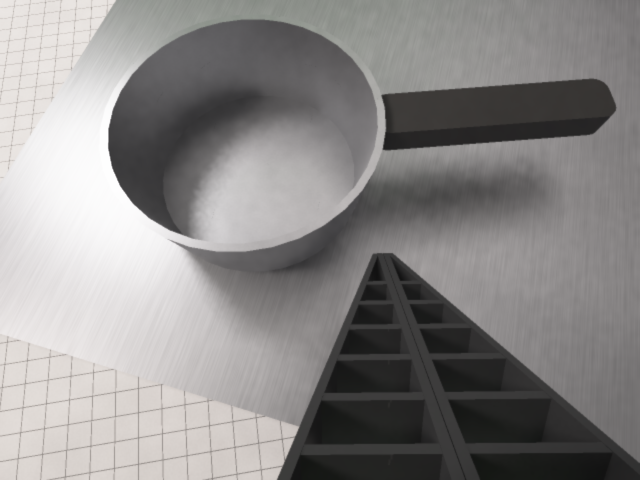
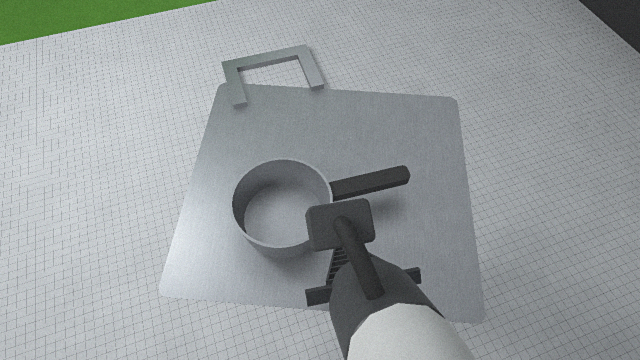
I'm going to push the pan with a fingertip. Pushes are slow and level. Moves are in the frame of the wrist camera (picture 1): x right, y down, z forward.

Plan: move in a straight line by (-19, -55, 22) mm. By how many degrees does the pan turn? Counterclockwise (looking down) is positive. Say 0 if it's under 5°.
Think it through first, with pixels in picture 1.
The push goes from (382, 266) to (333, 142).
In picture 1, it goes mostly up.
The center of mass is at (269, 156). Projected to the push's height, it's at (261, 123).
The push's line passes right of the center of mass.
Pushing up, right of the center of mass, turns it counterclockwise.
Answer: 16

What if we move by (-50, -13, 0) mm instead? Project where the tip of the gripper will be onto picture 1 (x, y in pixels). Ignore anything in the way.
(256, 234)

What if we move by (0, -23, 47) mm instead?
(368, 215)

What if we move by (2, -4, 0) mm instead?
(387, 255)

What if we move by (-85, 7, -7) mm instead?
(162, 286)

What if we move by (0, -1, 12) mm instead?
(378, 263)

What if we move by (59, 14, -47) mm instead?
(613, 325)
